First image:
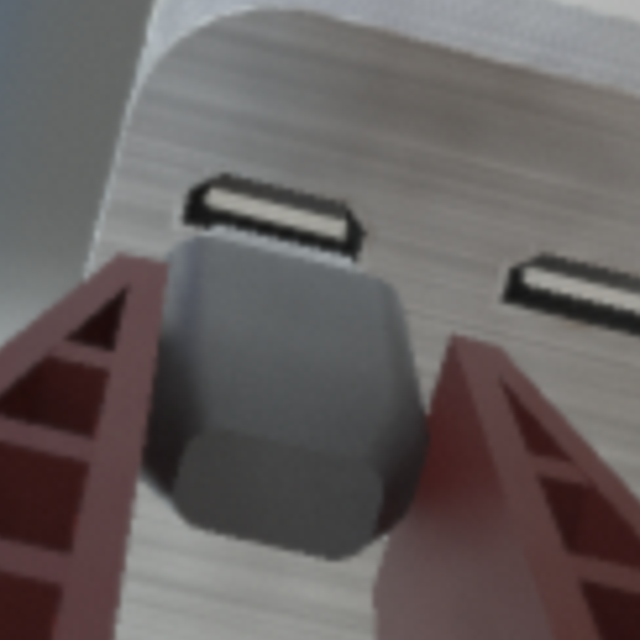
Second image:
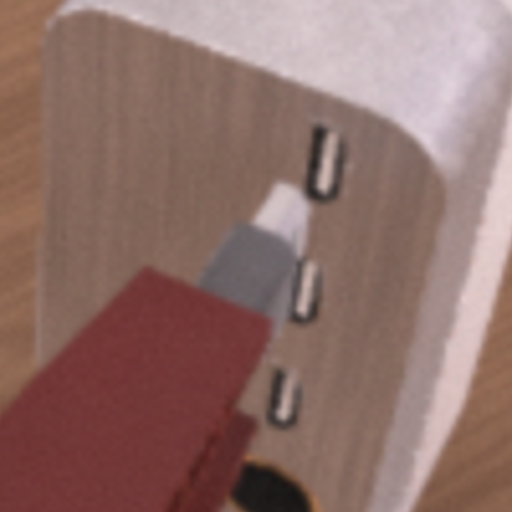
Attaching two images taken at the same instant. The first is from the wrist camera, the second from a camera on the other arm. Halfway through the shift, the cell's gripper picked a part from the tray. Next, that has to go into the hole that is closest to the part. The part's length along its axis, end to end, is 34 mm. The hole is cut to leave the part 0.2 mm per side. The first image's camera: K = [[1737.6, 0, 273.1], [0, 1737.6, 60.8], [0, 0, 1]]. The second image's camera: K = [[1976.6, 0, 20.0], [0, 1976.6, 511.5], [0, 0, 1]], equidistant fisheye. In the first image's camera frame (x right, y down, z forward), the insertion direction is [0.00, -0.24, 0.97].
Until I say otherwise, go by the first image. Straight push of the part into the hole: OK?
Yes. It's lined up and straight, so push it straight in.
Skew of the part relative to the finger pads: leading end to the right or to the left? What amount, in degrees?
0.0°
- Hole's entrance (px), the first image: [276, 216]
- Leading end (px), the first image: [276, 268]
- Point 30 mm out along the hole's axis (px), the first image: [277, 374]
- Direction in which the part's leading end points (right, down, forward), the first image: [0.00, -0.24, 0.97]
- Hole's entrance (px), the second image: [325, 166]
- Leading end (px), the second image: [290, 223]
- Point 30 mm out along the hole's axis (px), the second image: [229, 321]
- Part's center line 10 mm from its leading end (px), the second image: [258, 275]
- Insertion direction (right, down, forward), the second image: [0.48, -0.74, 0.48]
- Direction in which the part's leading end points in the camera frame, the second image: [0.48, -0.74, 0.48]
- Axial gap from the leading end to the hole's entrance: 11.6 mm
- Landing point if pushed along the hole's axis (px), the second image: [325, 166]
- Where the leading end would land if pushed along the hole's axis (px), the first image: [276, 216]
